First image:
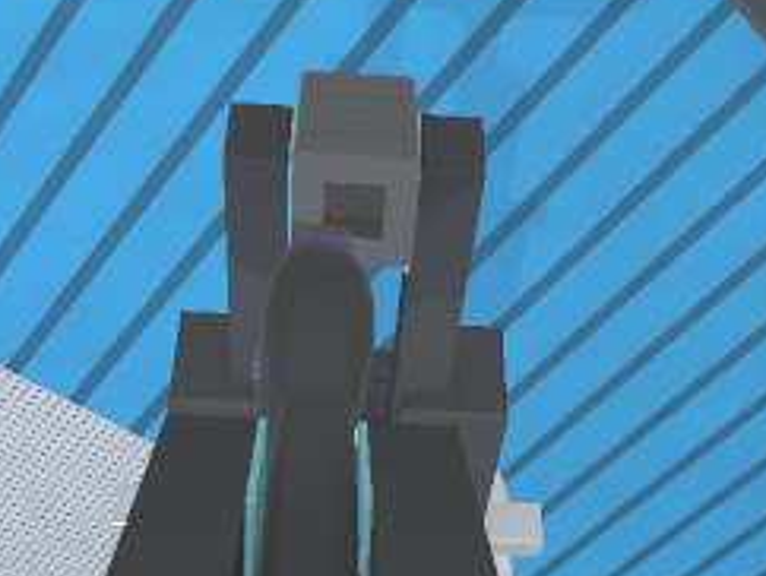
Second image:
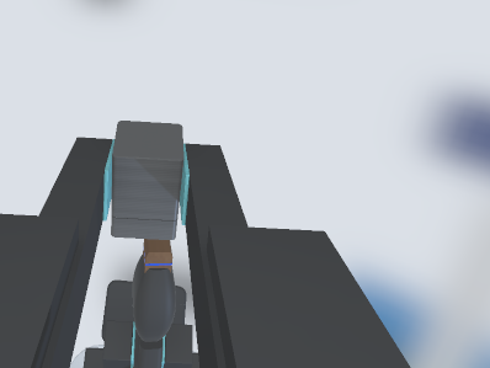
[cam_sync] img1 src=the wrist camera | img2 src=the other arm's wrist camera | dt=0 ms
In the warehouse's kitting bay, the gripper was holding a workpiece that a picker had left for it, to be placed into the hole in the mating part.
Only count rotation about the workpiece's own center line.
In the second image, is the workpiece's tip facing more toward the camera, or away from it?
Toward

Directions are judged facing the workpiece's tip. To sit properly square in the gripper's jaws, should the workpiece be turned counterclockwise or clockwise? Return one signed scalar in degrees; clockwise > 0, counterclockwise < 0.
6

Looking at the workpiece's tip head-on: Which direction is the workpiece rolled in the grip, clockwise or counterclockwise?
Counterclockwise
